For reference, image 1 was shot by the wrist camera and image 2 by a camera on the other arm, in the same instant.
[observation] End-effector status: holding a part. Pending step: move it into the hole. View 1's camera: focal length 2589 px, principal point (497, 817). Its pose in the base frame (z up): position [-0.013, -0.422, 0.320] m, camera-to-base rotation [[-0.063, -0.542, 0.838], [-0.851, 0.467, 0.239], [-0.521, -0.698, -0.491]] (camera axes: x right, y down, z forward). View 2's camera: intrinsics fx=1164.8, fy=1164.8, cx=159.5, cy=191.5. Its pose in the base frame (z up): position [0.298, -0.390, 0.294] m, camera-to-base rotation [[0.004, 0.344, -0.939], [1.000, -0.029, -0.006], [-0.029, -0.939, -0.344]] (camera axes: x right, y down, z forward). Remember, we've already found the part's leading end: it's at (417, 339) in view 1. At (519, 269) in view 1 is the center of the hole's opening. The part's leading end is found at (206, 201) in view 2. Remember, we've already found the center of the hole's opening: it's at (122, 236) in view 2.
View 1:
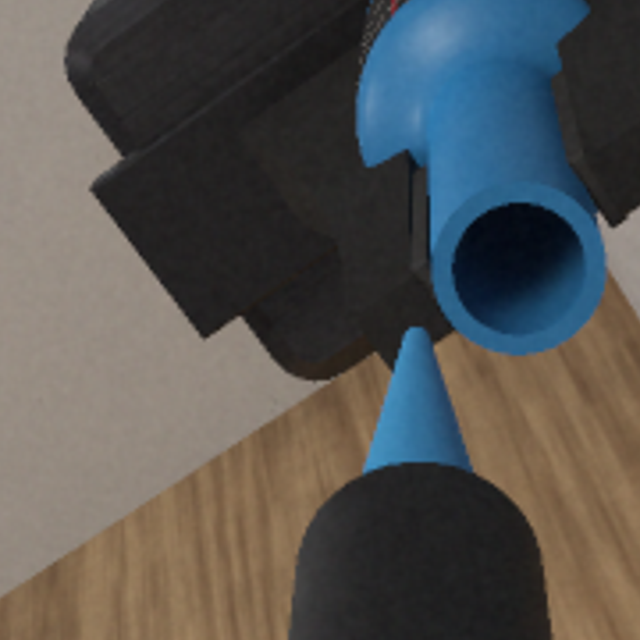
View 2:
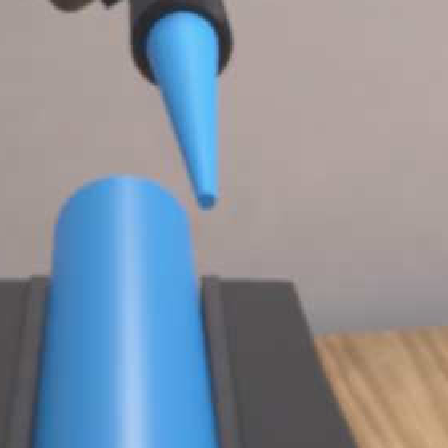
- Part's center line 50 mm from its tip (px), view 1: (419, 569)
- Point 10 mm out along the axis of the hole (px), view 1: (524, 303)
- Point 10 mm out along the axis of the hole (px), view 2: (121, 193)
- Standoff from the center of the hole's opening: 5.5 mm
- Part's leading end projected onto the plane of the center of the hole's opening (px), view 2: (210, 225)
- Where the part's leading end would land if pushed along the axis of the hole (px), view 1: (416, 320)

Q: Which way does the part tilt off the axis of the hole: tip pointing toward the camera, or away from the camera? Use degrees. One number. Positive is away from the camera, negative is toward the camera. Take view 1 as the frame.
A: 0

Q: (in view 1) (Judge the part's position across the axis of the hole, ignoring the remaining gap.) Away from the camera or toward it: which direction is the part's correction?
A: Toward the camera.

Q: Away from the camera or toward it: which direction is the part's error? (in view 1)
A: Away from the camera.
